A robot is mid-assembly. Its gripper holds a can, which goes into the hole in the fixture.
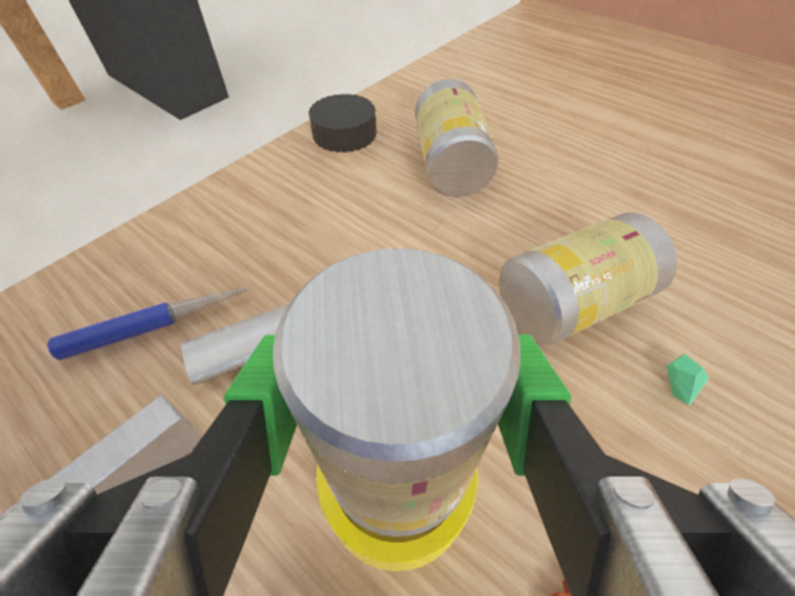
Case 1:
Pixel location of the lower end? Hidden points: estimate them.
(398, 456)

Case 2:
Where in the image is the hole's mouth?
(397, 468)

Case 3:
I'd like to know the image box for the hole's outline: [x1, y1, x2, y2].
[332, 407, 461, 542]

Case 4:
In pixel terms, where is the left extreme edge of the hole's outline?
(332, 469)

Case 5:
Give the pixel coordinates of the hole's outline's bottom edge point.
(396, 542)

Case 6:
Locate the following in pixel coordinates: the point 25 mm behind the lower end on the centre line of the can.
(398, 428)

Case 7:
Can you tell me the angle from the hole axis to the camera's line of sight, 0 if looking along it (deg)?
15

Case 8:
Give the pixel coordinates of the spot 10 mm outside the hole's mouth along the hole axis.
(396, 460)

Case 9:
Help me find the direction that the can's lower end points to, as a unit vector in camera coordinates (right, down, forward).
[0.01, 0.61, 0.79]

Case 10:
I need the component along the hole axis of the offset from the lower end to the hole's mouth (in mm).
21.6

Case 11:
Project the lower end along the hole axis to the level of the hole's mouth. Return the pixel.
(398, 474)

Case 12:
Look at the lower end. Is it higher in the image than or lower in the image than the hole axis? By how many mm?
2.0 mm lower

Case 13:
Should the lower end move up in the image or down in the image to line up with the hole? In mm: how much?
2.0 mm up

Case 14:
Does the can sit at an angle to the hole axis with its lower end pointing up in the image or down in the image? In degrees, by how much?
0°

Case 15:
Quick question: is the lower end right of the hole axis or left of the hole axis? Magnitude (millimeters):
0.6 mm right

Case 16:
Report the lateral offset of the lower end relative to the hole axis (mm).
2.1
